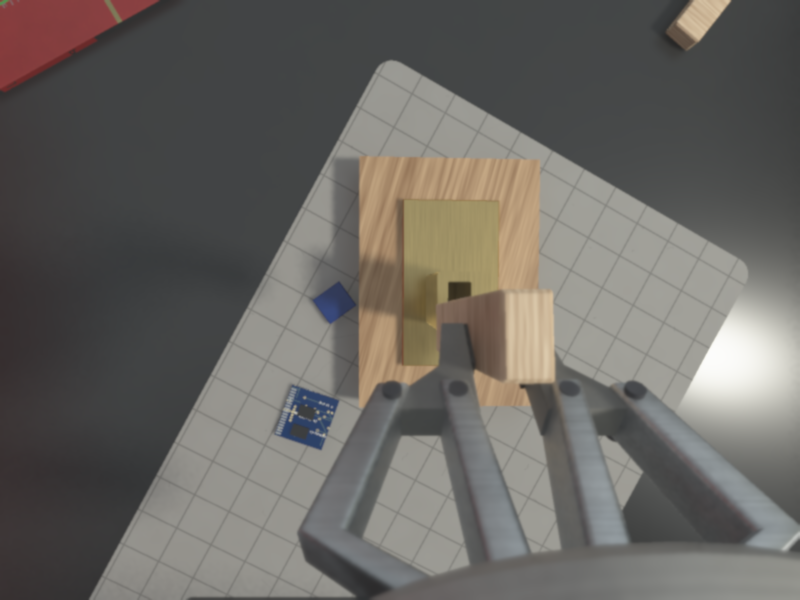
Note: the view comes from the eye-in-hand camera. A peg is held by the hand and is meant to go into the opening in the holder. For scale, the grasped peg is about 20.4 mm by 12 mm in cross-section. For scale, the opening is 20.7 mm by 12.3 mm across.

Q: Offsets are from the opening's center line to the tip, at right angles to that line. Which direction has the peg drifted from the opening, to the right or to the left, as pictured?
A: It has drifted to the left.

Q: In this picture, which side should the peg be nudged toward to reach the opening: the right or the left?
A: It should be nudged toward the right.

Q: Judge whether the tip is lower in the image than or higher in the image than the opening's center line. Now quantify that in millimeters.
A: Lower, 10.0 mm

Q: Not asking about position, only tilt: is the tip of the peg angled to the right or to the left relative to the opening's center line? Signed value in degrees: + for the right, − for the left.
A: -1

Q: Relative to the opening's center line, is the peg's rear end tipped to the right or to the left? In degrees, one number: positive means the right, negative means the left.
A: 1

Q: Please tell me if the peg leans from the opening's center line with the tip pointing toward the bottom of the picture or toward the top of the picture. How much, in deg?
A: Down, 4°

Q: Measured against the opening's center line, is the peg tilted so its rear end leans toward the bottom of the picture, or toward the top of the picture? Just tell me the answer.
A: Up
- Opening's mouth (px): x=459, y=301
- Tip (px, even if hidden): x=449, y=327
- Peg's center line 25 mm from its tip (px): x=462, y=328
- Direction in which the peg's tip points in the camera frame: [-0.07, 0.05, 1.00]
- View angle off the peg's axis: 11°
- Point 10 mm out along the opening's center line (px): x=463, y=302
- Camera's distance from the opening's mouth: 21.6 cm

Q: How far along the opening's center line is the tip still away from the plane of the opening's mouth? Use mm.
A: Unclear from nearly end-on: roughly 18 to 40 mm. A look from the side would settle it.
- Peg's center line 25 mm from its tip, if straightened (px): x=461, y=334
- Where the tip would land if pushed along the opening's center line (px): x=438, y=321
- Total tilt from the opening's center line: 4°
